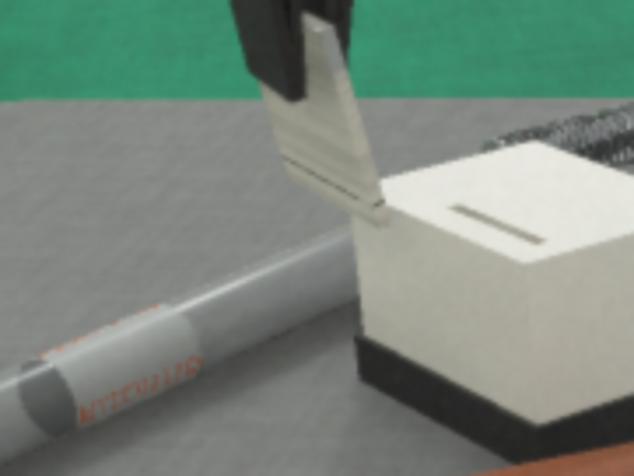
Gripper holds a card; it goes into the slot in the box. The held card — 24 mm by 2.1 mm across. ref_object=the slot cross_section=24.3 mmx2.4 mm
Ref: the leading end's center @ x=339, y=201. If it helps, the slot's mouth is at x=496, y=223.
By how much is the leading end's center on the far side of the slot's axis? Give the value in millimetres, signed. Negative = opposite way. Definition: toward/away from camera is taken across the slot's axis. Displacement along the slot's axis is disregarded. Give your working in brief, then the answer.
Leading end at x=339, y=201, slot at x=496, y=223
Gap along the axis ≈ 6.0 mm
Pushed straight in, it lands at x=344, y=241
Its miss has a component of 3.9 px toward the camera
Scale that way ≈ 2.14 px/mm
Offset = 3.9 / 2.14 = 1.8 mm
Final answer: -1.8
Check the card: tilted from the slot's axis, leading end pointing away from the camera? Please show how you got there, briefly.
If it were straight, the card would be seen about 73° from end-on
It's seen about 60° from end-on
Its top leans 73 - 60 = 13° toward the camera, so its leading end points away from the camera
Final answer: Yes
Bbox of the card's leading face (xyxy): [289, 173, 392, 231]
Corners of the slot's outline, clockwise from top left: x=445, y=207, x=459, y=203, x=549, y=241, x=535, y=245
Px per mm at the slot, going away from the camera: 2.1
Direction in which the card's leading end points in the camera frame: [0.16, 0.78, 0.61]
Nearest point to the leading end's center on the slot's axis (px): x=492, y=184
